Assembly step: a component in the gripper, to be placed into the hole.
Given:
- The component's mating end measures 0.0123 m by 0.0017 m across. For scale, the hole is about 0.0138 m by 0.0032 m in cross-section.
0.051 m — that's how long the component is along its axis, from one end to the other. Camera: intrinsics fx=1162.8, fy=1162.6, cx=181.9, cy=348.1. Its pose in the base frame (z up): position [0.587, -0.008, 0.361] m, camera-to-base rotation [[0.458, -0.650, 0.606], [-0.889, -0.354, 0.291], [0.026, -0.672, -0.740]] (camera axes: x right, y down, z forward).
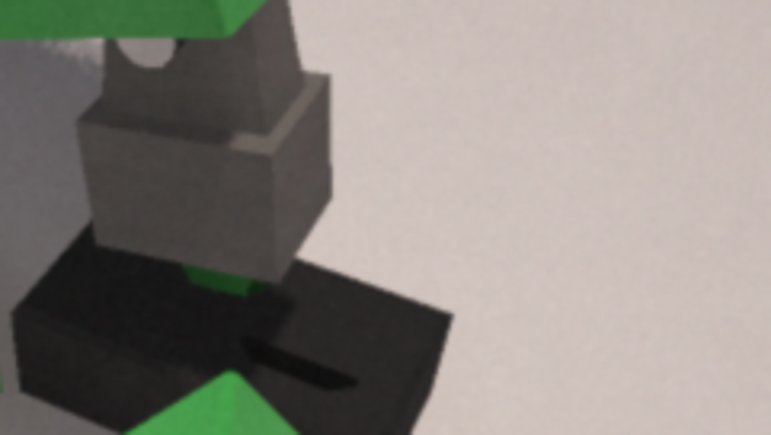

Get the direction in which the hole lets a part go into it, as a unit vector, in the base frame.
[0.00, 0.00, -1.00]
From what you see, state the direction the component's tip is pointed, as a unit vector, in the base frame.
[-0.04, -0.16, -0.99]
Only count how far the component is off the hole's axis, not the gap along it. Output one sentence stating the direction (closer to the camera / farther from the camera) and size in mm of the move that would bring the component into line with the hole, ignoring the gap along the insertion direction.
Move it 4.1 mm closer to the camera.
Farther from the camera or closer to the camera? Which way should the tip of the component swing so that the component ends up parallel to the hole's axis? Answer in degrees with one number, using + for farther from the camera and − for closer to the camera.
5
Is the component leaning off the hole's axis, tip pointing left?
no
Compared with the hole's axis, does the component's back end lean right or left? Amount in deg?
left, 8°
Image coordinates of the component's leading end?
(221, 286)
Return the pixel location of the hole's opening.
(295, 366)
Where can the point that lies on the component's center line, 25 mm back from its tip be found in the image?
(201, 70)
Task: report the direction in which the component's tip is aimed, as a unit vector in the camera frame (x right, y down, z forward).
[0.09, 0.75, 0.66]
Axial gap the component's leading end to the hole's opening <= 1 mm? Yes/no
no
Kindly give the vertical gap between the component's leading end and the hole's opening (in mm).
6.7 mm
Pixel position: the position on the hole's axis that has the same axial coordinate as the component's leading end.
(301, 322)
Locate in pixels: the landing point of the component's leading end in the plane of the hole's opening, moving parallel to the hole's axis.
(218, 330)
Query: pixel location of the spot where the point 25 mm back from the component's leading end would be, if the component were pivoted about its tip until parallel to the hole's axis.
(235, 86)
